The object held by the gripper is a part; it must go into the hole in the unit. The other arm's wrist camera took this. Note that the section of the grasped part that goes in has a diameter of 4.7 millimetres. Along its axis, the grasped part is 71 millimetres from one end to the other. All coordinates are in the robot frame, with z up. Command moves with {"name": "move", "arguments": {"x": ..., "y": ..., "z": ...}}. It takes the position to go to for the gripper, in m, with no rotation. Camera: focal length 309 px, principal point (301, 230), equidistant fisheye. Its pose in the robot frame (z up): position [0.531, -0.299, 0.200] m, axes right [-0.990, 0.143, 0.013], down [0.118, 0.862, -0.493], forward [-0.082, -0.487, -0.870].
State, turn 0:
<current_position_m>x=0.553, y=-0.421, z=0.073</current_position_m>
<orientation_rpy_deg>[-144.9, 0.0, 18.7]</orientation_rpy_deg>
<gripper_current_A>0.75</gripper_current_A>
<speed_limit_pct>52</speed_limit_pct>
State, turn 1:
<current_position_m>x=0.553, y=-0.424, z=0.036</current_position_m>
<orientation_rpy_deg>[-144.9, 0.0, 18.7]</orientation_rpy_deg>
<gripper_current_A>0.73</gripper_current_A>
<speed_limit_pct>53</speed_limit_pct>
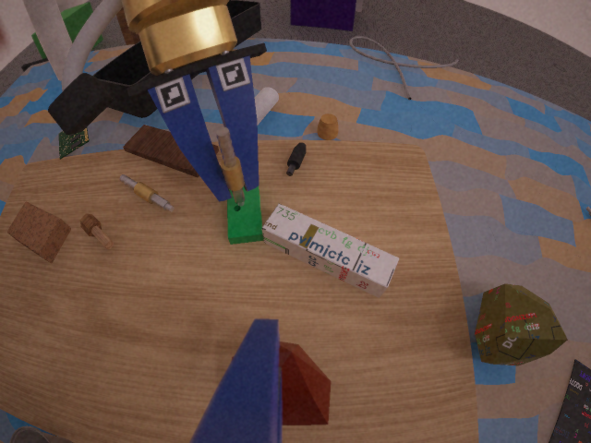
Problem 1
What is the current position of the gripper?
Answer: x=0.553, y=-0.424, z=0.036
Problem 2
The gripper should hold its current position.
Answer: {"name": "move", "arguments": {"x": 0.553, "y": -0.424, "z": 0.036}}
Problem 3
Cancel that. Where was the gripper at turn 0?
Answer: x=0.553, y=-0.421, z=0.073
